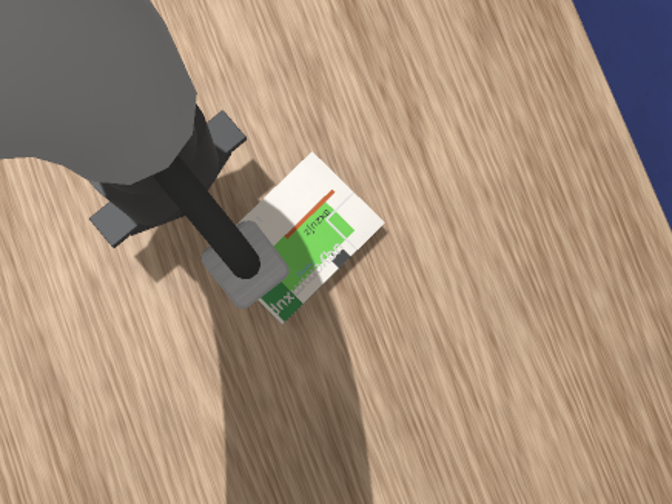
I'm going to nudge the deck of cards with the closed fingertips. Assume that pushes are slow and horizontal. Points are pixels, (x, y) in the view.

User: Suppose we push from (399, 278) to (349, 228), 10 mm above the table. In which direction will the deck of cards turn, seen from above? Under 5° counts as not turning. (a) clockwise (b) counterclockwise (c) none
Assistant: b
